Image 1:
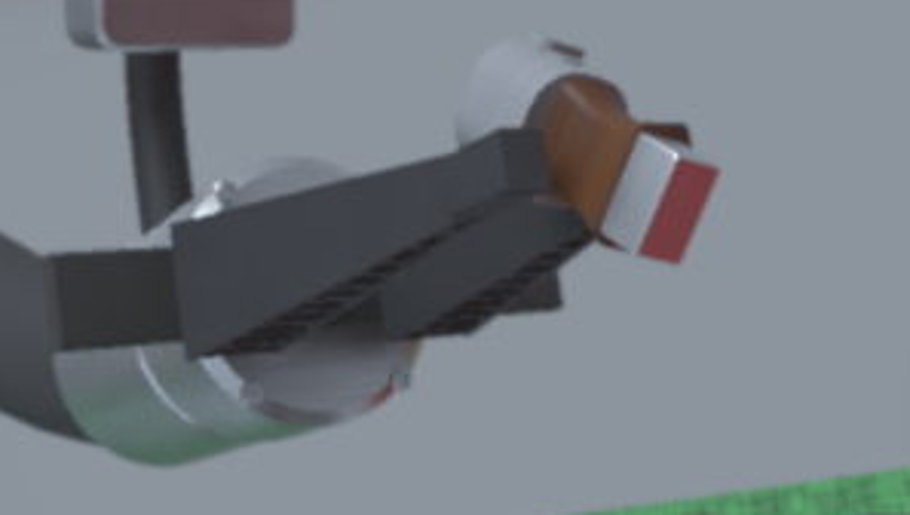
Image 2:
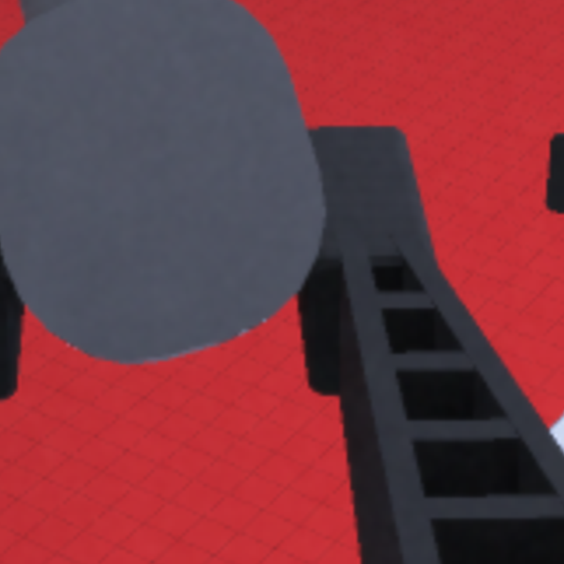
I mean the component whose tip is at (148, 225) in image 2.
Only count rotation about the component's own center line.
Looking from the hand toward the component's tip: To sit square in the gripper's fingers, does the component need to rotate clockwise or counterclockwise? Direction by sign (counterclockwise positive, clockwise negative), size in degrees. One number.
-15

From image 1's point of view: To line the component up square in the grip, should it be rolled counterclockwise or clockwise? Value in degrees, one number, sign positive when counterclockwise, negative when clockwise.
15

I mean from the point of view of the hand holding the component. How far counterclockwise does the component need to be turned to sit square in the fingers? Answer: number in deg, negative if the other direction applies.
-15
